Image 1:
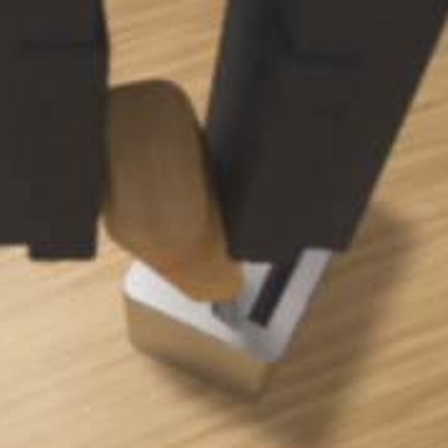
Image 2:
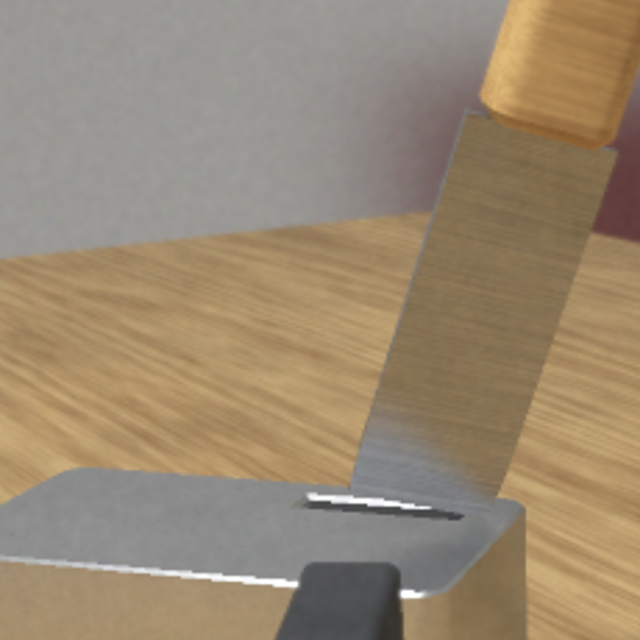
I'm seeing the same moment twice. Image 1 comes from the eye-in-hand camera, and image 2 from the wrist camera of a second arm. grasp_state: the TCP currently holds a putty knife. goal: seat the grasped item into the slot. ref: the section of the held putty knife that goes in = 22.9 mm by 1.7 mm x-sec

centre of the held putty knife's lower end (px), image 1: (234, 288)
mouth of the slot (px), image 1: (278, 278)
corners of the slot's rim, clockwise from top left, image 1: (288, 232), (308, 241), (266, 326), (246, 316)
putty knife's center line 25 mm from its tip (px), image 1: (225, 275)
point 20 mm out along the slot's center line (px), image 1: (288, 242)
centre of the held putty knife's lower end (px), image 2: (418, 505)
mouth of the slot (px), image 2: (381, 506)
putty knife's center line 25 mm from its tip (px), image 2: (467, 357)
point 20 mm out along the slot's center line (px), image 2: (376, 383)
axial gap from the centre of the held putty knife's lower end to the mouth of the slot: 3.6 mm
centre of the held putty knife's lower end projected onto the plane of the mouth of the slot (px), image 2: (419, 527)
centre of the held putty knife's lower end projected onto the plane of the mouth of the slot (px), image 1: (233, 293)

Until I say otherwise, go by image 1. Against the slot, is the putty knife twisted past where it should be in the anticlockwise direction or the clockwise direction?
anticlockwise

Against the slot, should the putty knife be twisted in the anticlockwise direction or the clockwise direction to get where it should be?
clockwise

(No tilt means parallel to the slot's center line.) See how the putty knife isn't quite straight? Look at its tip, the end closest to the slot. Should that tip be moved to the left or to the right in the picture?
Left

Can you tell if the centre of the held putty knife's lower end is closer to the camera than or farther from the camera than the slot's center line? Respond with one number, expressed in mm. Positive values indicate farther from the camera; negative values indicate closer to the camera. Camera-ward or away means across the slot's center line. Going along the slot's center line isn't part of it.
-7.4

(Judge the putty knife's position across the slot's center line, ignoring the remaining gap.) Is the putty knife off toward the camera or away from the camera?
toward the camera

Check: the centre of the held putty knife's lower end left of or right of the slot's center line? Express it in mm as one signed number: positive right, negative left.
-9.8

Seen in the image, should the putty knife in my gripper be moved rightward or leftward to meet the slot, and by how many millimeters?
Rightward, 9.8 mm

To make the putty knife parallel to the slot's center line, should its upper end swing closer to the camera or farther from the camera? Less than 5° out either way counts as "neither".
farther

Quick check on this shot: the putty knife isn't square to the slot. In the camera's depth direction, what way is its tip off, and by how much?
Away from the camera, 19°

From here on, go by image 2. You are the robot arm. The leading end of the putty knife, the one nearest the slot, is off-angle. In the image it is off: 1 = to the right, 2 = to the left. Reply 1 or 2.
2

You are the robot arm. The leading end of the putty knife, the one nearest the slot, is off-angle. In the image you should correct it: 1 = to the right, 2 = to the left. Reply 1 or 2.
1
